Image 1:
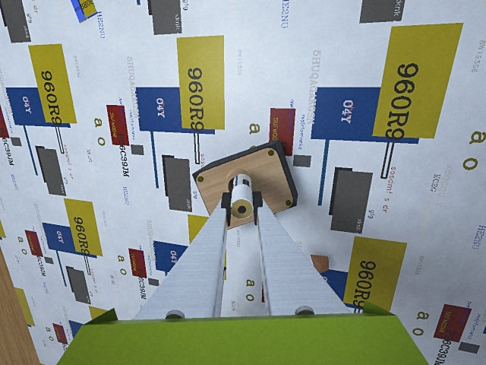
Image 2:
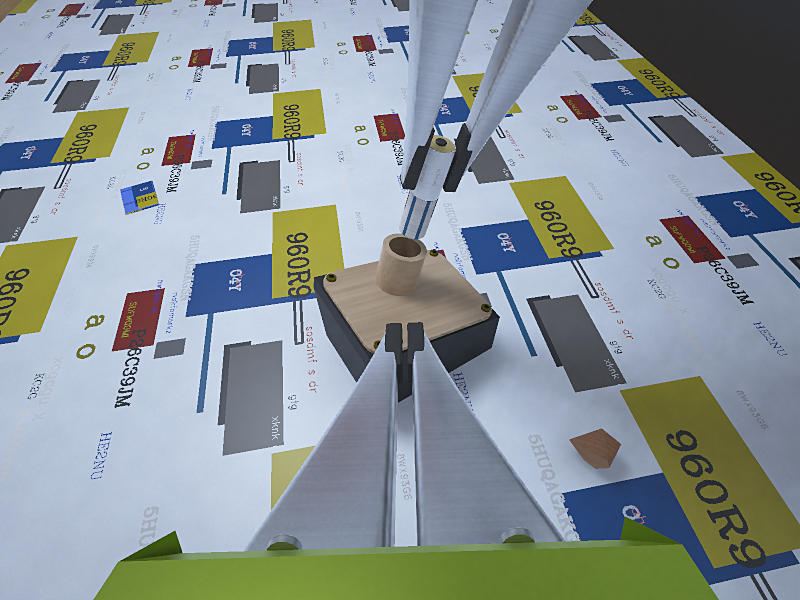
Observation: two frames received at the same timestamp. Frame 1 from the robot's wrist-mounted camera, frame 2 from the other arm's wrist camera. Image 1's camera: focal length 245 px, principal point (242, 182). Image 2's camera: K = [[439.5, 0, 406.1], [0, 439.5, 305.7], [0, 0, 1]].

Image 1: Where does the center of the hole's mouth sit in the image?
(238, 186)
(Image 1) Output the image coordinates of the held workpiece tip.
(242, 182)
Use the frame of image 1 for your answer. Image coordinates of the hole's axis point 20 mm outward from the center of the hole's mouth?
(237, 192)
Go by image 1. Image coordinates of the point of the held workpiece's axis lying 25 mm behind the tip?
(242, 193)
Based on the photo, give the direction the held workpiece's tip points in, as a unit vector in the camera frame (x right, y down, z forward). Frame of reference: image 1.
[0.00, -0.33, 0.94]
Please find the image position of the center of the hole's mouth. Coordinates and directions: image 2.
(405, 246)
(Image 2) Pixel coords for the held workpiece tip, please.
(412, 230)
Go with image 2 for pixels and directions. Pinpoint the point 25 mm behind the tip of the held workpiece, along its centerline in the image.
(425, 190)
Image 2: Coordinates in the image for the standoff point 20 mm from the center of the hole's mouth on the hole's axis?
(413, 214)
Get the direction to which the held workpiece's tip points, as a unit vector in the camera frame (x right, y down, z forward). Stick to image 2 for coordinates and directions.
[-0.24, 0.62, 0.75]
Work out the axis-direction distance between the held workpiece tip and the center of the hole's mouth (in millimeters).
6.8
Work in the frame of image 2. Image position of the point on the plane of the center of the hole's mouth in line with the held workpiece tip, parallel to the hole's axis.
(409, 240)
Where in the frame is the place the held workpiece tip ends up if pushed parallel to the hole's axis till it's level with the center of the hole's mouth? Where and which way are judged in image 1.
(242, 180)
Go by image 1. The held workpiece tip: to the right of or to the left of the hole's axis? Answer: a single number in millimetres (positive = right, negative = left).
3.5
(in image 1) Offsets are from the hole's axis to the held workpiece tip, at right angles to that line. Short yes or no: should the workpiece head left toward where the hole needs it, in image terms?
Yes
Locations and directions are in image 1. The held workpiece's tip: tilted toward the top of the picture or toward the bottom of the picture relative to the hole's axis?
Up
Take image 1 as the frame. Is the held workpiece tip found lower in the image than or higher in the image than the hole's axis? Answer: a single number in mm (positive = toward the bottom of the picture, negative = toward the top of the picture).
-5.3
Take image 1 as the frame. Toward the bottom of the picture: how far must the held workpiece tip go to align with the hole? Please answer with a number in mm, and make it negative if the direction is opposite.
5.3
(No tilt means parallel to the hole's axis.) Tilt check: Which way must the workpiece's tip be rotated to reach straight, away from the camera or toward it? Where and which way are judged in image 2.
The tip must be rotated 6° toward the camera.
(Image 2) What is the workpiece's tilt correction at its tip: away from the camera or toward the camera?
The tip needs 6° toward the camera.
